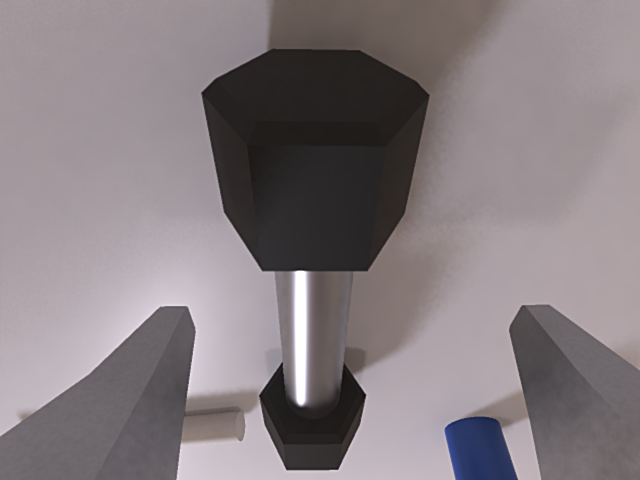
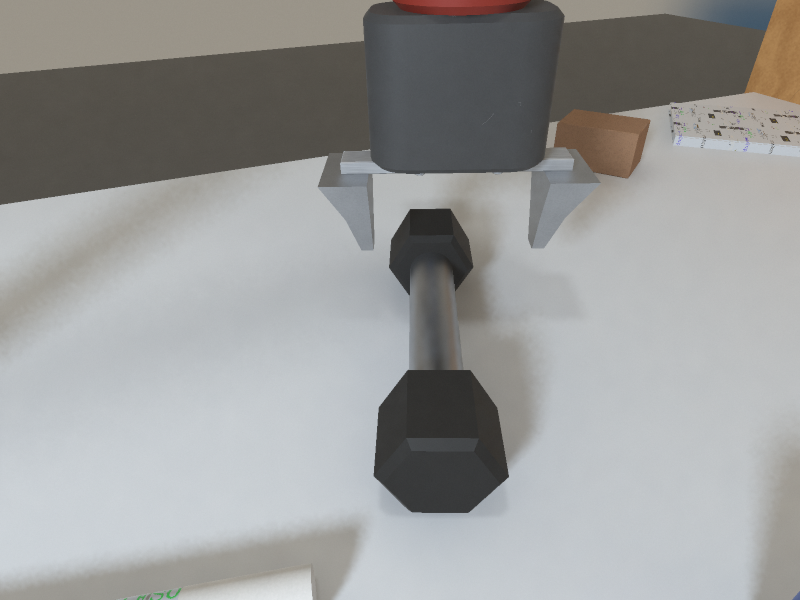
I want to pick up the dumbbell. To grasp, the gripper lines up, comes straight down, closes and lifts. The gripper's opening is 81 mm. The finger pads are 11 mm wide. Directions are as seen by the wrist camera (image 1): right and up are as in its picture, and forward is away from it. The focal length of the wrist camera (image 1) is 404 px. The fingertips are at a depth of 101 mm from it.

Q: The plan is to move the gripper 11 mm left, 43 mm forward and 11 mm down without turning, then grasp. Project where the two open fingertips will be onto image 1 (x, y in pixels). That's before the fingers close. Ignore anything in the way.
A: [199, 325] and [427, 324]

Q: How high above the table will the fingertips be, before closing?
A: 20 mm

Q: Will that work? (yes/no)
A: yes

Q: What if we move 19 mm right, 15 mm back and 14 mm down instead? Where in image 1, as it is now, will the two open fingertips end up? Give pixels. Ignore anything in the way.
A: [257, 395] and [636, 393]

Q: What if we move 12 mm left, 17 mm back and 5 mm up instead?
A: [104, 310] and [496, 309]

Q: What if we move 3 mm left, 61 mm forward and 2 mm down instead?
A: [231, 292] and [433, 291]

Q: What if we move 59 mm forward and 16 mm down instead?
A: [239, 329] and [443, 328]

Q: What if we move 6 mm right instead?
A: [216, 317] and [539, 316]

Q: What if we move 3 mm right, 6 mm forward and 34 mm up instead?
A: [211, 184] and [516, 184]

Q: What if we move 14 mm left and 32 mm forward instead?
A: [180, 298] and [425, 297]
